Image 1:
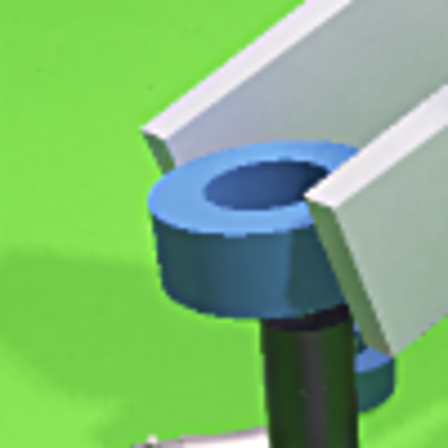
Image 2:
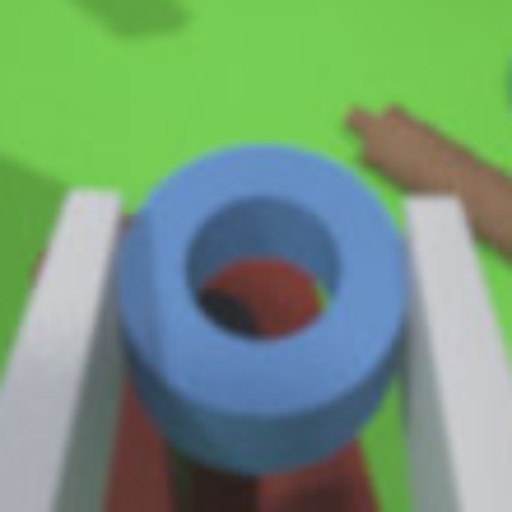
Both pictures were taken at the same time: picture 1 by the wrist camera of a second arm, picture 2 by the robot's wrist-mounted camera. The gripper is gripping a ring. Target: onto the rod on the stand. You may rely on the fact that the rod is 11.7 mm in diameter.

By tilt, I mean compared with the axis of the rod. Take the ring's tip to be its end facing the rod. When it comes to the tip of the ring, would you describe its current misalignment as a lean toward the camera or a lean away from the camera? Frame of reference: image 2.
Toward

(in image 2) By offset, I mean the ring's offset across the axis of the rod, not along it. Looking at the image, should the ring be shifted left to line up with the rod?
Yes

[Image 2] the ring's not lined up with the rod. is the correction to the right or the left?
to the left
